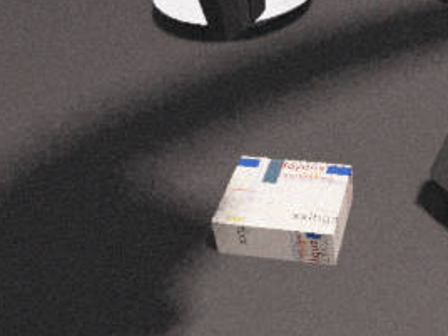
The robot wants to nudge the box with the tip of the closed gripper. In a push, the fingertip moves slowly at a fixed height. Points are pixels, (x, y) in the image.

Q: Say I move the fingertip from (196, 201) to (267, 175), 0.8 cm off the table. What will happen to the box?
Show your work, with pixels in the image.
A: In the image, it goes mostly right.
The center of mass is at (286, 208). Projected to the push's height, it's at (287, 213).
The push's line passes above the center of mass.
Pushing right, above the center of mass, turns it clockwise.
Answer: It slides, and turns clockwise by about 25° (seen from above).
